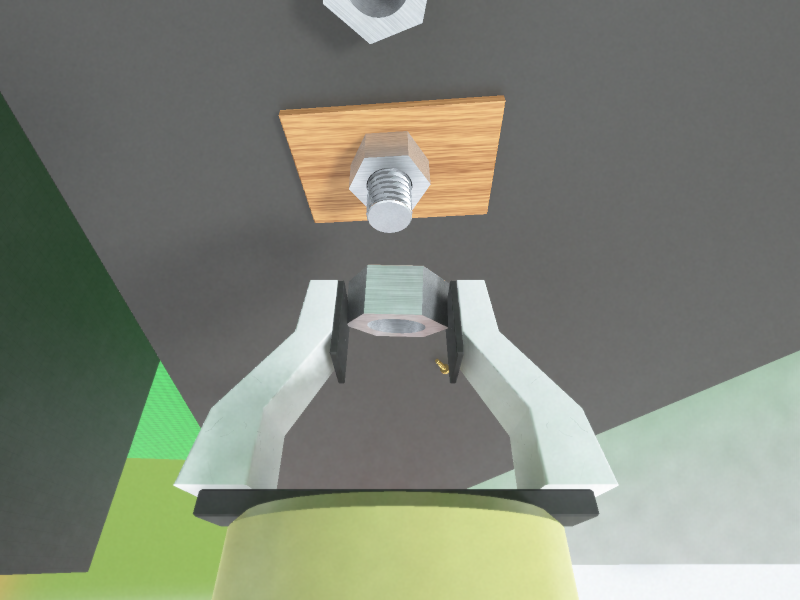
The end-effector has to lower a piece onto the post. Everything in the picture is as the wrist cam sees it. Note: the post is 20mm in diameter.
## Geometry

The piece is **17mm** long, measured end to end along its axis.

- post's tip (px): (389, 218)
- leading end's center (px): (398, 281)
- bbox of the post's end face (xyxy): [368, 202, 410, 232]
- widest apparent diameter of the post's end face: 43 px
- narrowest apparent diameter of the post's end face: 30 px
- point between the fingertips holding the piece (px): (397, 298)
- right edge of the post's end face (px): (410, 218)
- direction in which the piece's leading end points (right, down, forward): [0.04, -0.95, 0.30]
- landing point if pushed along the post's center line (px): (397, 211)
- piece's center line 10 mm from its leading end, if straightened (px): (398, 304)
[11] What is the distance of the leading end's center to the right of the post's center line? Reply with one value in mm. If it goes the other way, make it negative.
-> +3
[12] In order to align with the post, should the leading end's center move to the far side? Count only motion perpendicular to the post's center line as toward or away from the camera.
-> yes
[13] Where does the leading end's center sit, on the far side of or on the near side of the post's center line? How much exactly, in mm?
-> 4 mm to the near side
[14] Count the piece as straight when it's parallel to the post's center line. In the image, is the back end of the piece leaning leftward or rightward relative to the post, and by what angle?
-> Leftward, 3°
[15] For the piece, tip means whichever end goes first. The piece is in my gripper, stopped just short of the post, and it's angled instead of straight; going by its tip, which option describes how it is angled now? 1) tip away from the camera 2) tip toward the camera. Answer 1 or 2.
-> 2
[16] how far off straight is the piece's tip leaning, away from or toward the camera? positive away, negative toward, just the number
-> -15°
